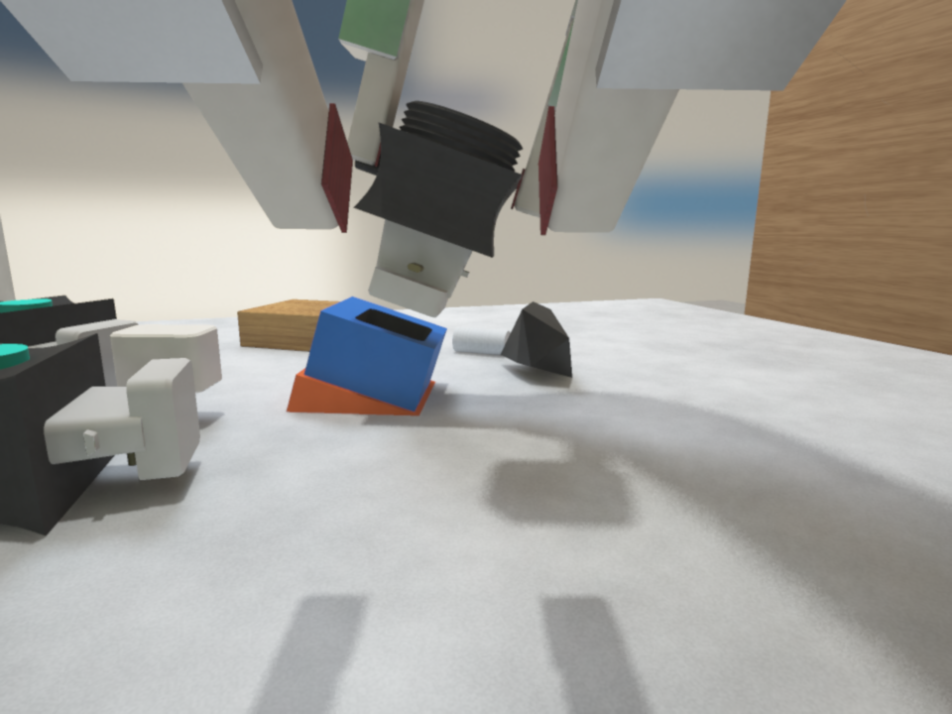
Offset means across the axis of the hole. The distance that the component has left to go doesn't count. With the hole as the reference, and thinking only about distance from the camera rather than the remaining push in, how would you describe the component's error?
Closer to the camera than the target
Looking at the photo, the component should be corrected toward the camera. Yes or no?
No
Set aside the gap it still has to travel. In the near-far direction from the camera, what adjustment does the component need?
Move it farther from the camera.
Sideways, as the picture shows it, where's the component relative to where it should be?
Too far right
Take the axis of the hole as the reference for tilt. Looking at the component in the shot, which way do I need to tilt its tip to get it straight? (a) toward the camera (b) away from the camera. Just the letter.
b
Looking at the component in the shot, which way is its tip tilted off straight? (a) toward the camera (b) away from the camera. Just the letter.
a
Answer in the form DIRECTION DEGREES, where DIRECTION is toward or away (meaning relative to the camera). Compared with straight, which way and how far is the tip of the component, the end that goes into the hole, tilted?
toward 2
